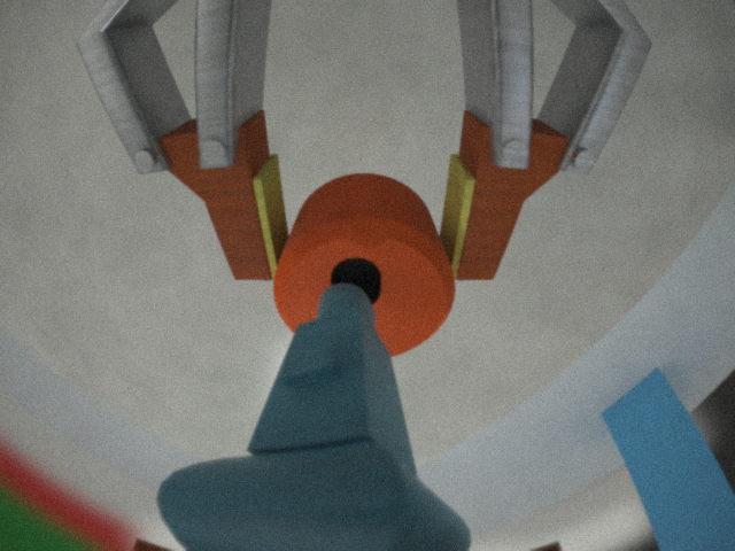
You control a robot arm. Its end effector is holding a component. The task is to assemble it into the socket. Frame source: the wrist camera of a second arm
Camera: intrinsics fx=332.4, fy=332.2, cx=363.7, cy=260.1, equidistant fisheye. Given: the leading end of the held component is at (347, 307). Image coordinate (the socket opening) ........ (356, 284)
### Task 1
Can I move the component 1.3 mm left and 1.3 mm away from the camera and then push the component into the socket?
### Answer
Not yet. That move goes the wrong way. Turn the component 24° clockwise, as seen from its tail end. Move the component 1.3 mm right and 1.3 mm away from the camera. Then push it straight in.
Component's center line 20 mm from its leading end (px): (342, 414)
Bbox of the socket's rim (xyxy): [330, 257, 381, 308]
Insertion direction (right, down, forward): [0.00, -0.55, 0.83]
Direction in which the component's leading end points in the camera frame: [0.00, -0.55, 0.83]
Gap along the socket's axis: 7.7 mm
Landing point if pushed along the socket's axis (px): (349, 279)
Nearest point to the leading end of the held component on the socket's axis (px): (355, 313)
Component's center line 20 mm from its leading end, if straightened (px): (342, 414)
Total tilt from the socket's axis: 0°
